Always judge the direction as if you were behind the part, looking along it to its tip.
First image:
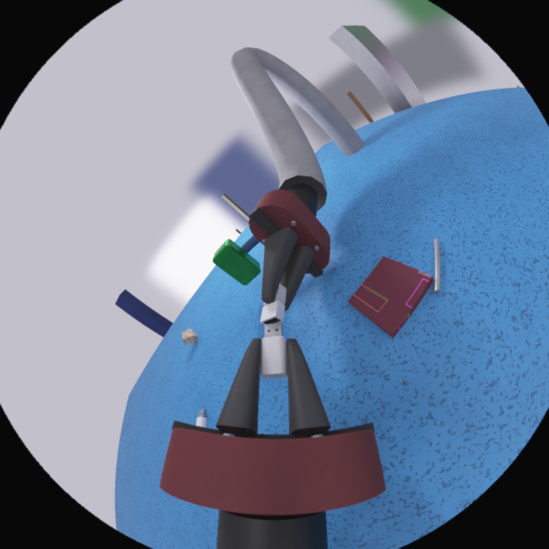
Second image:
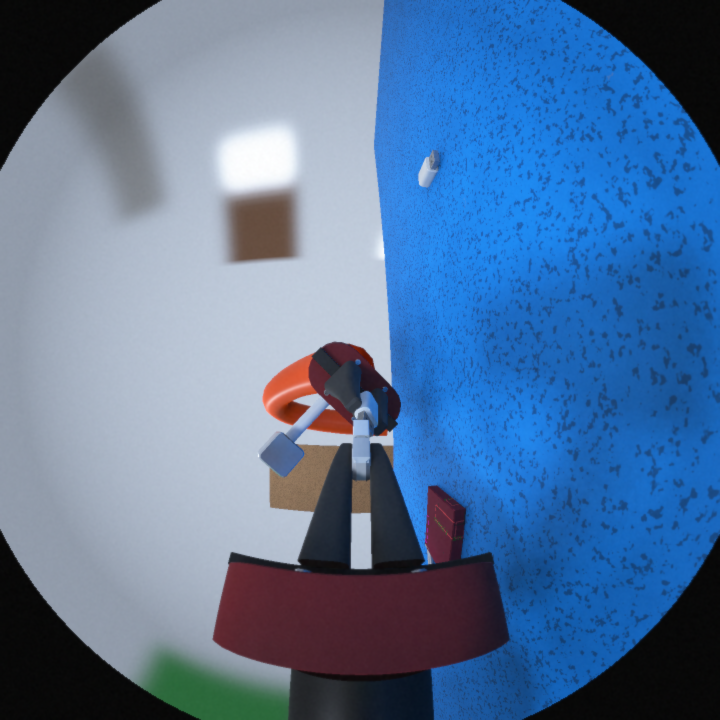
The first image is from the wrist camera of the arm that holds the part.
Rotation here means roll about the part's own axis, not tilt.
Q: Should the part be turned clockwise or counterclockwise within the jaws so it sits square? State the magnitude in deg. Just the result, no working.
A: Clockwise, 14 deg
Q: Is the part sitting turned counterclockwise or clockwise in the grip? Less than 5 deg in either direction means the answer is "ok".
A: Counterclockwise
